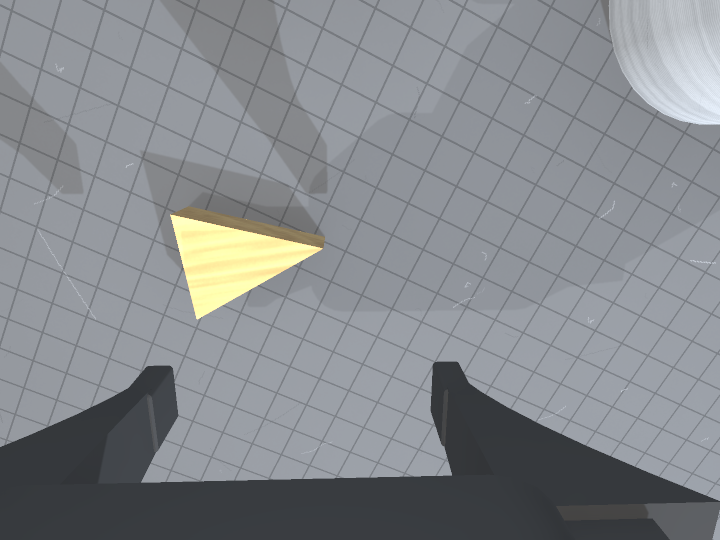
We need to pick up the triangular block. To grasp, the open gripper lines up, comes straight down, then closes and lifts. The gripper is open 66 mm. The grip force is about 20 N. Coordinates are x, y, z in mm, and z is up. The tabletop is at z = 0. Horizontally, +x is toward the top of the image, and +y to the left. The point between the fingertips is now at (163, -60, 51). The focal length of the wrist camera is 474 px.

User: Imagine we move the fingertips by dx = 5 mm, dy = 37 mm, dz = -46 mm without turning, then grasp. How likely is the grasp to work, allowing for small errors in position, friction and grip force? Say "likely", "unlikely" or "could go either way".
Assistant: could go either way

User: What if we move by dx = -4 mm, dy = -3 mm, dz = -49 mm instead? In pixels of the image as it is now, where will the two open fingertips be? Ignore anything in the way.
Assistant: (232, 330) and (415, 328)
